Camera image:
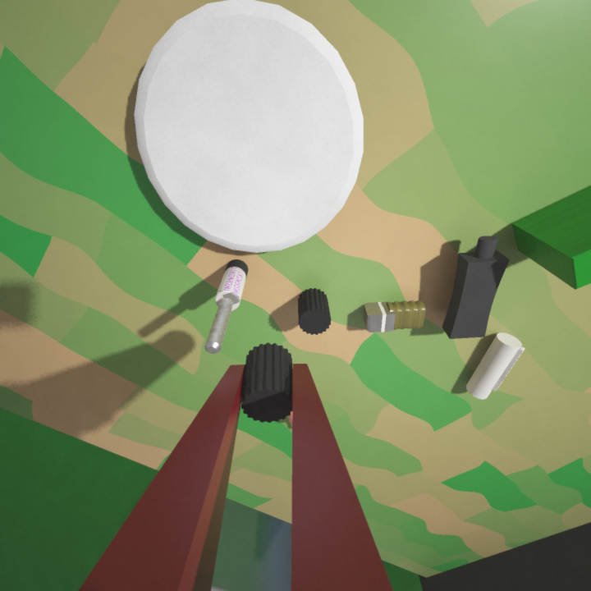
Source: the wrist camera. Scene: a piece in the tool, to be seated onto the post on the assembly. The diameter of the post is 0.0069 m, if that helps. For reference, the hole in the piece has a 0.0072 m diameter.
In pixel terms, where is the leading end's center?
(269, 359)

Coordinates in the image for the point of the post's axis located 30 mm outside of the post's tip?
(193, 409)

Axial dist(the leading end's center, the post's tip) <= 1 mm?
yes

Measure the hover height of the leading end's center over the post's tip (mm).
1

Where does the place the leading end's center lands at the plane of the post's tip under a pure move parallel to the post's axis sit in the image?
(269, 358)

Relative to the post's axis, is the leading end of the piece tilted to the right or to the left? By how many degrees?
3° left

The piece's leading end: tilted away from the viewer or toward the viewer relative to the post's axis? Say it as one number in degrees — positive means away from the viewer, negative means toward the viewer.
-1
